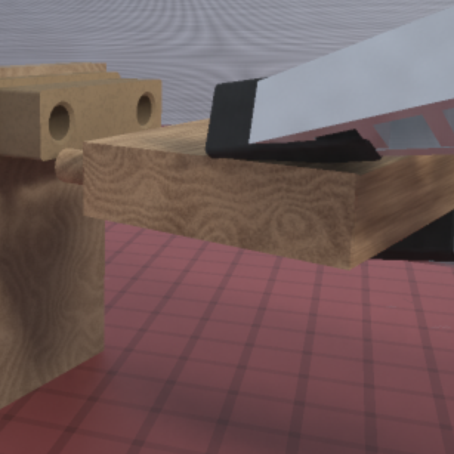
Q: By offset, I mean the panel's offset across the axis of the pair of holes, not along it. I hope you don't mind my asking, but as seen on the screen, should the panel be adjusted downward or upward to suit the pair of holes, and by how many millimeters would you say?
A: Upward, 10.1 mm

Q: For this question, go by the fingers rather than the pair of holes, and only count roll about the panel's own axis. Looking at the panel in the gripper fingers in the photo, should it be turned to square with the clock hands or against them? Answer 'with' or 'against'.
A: with

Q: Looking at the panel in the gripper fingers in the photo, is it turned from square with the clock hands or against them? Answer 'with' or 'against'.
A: against

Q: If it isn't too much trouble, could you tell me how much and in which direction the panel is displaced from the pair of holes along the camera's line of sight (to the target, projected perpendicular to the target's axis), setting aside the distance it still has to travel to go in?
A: 2.6 mm toward the camera

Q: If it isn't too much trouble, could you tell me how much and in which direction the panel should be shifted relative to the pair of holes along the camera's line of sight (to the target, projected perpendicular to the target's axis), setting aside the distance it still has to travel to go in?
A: 2.6 mm away from the camera

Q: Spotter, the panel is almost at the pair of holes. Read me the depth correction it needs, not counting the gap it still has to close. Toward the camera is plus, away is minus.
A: -2.6 mm

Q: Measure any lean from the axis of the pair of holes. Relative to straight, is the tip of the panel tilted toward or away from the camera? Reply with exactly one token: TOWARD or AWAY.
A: AWAY
